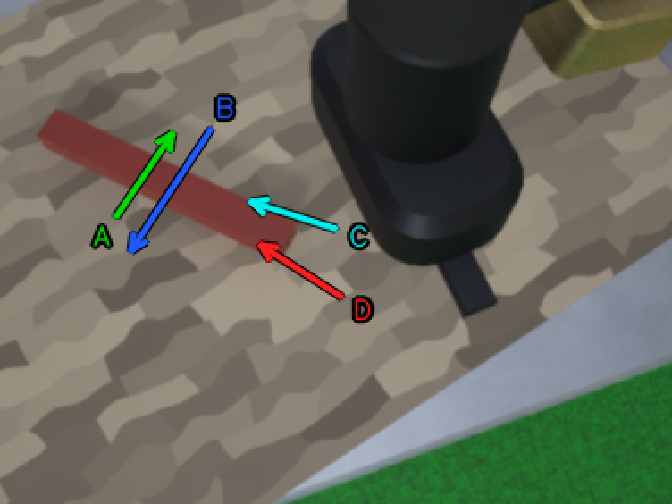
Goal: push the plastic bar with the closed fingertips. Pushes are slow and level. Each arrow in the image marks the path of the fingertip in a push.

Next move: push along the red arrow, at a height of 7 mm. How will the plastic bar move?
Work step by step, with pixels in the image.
The push goes from (341, 296) to (260, 245).
In the image, it goes mostly left.
The center of mass is at (164, 183).
The push's line passes through the center of mass.
Pushing left, through the center of mass, slides it with almost no turn.
Answer: It slides along with almost no turn.
